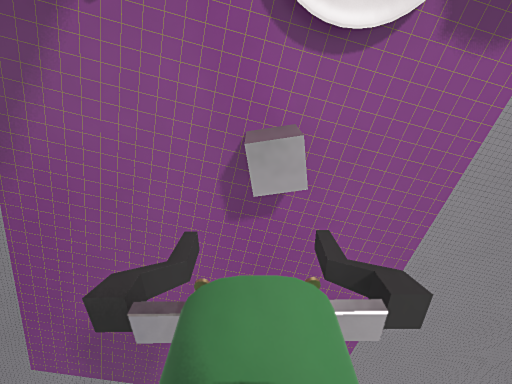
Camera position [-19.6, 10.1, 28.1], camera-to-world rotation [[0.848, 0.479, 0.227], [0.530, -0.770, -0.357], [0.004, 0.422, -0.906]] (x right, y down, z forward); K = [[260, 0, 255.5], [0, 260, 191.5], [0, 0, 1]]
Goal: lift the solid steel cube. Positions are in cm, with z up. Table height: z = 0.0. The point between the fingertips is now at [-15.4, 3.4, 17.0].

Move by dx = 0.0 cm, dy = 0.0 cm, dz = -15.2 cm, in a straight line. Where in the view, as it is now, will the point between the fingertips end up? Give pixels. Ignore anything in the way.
[255, 154]

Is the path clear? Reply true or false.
false

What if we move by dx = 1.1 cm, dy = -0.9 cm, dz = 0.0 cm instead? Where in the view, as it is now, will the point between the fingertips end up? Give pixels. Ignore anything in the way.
[265, 260]

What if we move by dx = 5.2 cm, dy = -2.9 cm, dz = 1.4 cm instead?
[308, 332]

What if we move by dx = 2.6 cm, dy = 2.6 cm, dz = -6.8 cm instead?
[305, 175]

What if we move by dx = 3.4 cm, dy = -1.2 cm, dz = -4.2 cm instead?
[288, 238]

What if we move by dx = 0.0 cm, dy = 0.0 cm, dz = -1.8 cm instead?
[256, 221]

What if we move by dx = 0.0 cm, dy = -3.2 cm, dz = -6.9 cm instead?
[234, 217]

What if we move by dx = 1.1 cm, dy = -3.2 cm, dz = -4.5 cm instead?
[246, 241]

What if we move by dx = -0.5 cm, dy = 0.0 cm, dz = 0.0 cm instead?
[248, 236]
